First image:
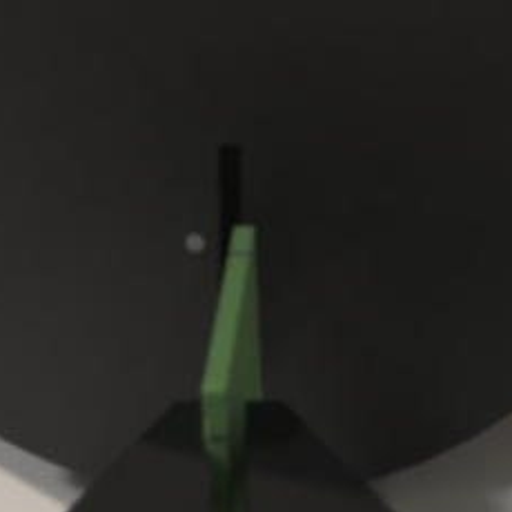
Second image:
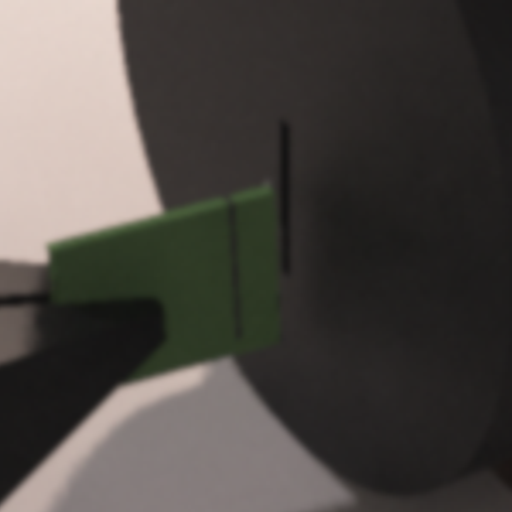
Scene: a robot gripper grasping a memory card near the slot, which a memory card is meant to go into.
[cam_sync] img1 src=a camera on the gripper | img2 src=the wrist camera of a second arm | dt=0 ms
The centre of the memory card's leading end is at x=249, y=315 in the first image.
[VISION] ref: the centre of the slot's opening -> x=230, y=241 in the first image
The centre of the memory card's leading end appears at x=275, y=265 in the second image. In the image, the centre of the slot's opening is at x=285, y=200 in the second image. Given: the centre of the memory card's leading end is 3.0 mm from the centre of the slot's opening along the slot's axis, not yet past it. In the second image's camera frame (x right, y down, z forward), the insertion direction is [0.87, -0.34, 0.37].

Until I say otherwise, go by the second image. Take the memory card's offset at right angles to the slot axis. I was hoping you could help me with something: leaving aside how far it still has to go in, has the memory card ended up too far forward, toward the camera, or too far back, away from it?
back

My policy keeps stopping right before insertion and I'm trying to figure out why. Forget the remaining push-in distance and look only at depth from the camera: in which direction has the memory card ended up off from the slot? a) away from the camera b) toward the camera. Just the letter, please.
a

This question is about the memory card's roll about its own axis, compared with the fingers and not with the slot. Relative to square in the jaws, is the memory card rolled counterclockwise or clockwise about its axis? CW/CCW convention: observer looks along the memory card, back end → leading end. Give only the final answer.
Counterclockwise

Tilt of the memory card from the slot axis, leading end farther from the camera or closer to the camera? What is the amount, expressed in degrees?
Closer, 5°

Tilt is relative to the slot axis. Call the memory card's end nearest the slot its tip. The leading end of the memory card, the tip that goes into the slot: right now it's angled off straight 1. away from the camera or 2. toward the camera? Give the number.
2

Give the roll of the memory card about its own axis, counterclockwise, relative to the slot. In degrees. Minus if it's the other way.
3
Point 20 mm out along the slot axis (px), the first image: x=230, y=334
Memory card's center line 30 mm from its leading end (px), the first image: x=223, y=478
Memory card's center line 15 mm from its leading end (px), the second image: x=175, y=292
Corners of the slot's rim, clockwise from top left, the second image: x=279, y=116, x=289, y=125, x=290, y=279, x=281, y=270
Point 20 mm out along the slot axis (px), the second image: x=155, y=242
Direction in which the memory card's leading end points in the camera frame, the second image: [0.91, -0.28, 0.30]
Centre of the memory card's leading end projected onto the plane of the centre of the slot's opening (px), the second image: x=294, y=259
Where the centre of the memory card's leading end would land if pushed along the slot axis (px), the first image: x=248, y=302

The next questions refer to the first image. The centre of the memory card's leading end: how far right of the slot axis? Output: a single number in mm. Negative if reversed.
2.1

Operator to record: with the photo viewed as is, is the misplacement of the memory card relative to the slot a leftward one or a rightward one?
Rightward
